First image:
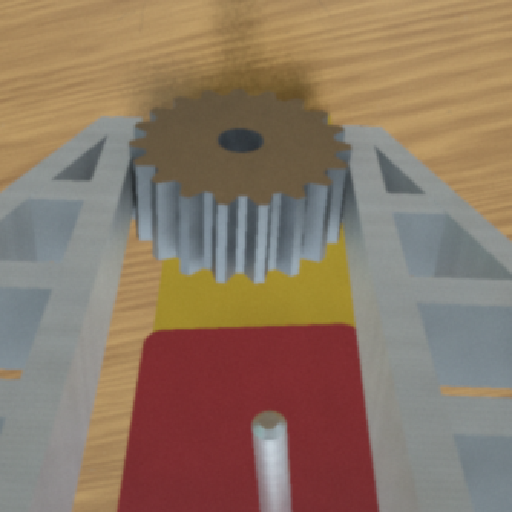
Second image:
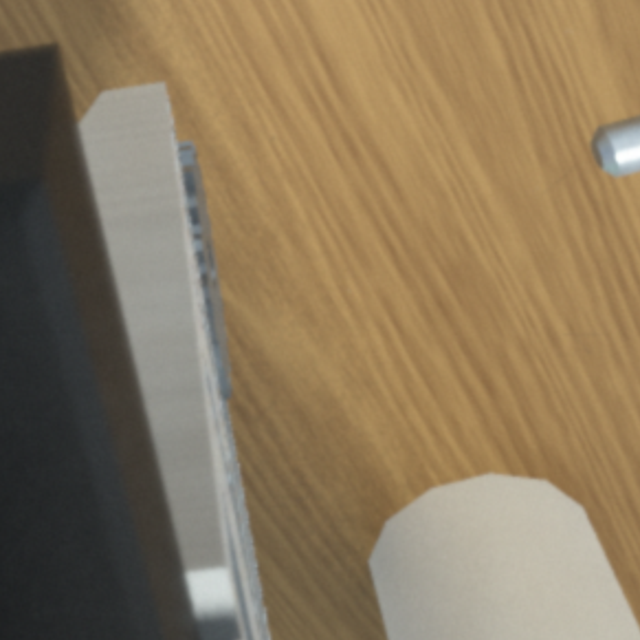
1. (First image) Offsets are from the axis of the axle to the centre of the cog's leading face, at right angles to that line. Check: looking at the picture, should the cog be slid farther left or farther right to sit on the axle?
Farther right
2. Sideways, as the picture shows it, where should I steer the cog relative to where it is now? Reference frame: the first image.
Further right
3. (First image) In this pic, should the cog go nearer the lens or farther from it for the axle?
Nearer
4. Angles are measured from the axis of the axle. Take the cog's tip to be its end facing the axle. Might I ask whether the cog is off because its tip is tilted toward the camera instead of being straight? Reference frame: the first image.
Yes
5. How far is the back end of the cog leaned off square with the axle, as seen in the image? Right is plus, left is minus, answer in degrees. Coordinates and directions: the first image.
6°
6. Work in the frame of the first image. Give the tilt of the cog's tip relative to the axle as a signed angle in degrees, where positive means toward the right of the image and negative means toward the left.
-6°
